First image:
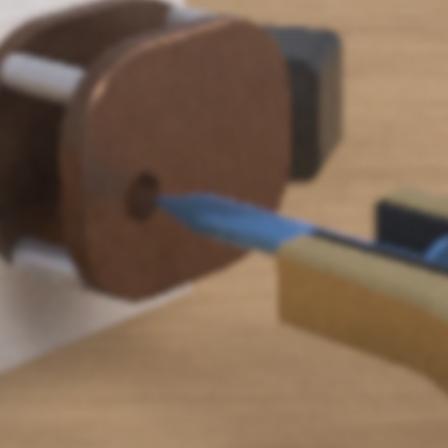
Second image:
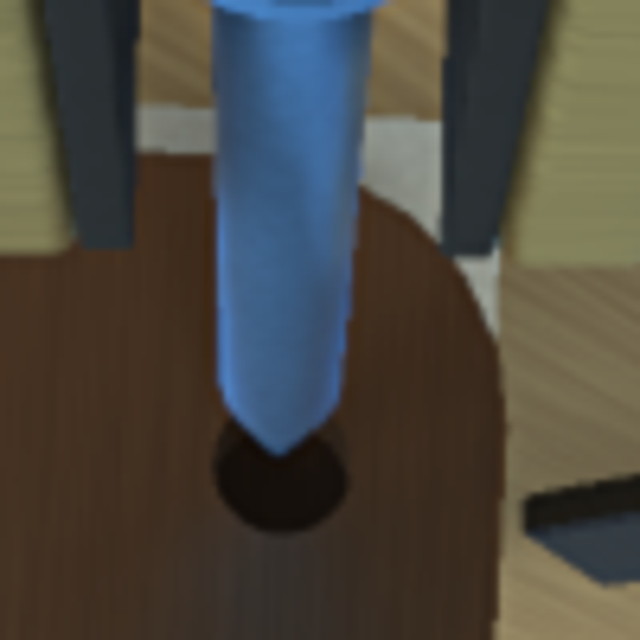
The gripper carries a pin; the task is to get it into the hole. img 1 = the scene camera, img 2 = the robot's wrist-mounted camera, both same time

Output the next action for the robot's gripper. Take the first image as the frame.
It's lined up and straight, so guide it straight in.
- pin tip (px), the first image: x=156, y=200
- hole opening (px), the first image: x=142, y=197
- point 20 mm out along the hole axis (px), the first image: x=247, y=228
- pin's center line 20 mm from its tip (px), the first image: x=261, y=231
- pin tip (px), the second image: x=279, y=446
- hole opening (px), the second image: x=282, y=464
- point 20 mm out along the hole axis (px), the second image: x=288, y=300
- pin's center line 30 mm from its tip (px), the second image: x=288, y=163
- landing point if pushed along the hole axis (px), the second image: x=278, y=464
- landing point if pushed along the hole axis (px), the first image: x=143, y=196

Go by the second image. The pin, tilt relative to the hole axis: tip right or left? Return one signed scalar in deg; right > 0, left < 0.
0

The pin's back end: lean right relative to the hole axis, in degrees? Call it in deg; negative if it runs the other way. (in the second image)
0
